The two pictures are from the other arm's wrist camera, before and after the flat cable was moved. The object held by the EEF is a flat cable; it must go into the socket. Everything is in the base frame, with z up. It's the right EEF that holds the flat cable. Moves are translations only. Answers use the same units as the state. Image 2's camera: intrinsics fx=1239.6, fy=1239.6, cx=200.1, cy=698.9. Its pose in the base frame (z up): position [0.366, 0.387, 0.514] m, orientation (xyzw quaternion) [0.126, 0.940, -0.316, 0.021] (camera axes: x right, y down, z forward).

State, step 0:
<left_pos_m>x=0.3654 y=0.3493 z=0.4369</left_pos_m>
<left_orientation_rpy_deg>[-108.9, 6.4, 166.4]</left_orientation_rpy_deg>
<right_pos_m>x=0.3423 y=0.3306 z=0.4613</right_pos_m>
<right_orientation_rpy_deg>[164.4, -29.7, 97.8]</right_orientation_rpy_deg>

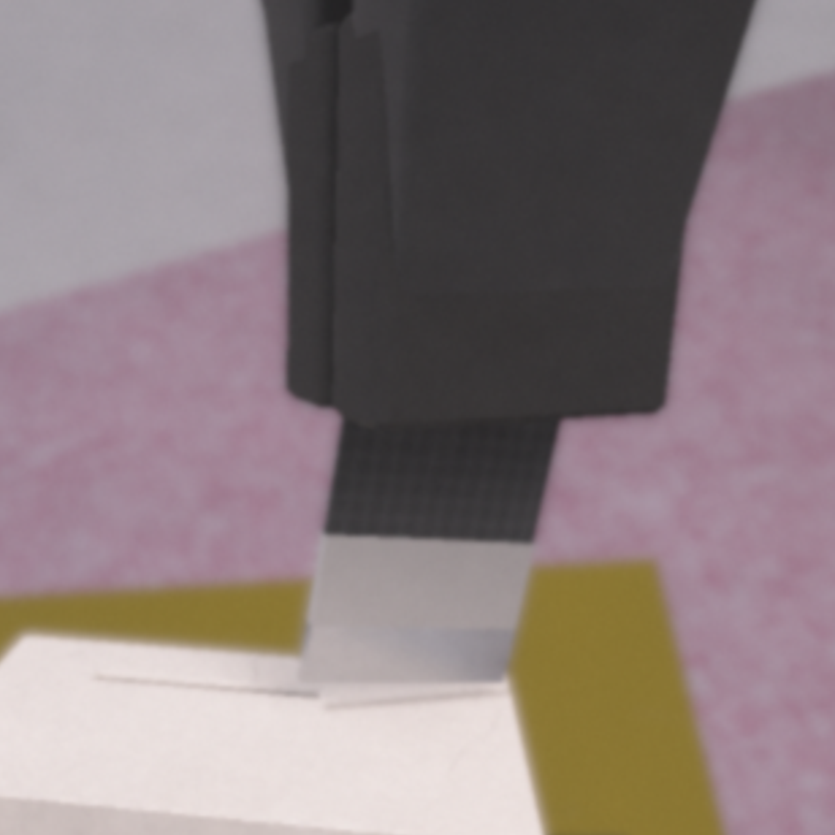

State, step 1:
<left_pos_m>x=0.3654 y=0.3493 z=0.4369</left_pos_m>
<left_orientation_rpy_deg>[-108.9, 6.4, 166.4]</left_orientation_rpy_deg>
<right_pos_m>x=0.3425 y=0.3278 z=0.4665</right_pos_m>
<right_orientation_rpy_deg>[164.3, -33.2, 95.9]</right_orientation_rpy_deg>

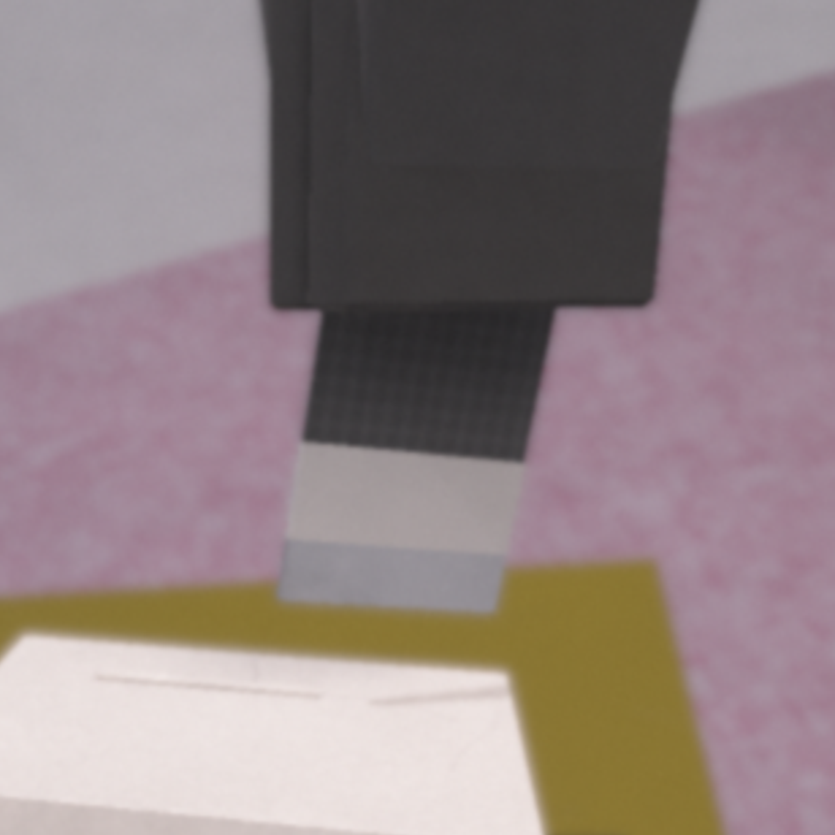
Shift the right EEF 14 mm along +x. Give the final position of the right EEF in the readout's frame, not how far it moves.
x=0.3565 y=0.3278 z=0.4665

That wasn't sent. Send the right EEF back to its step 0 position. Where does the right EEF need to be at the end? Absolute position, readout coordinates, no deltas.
x=0.3423 y=0.3306 z=0.4613
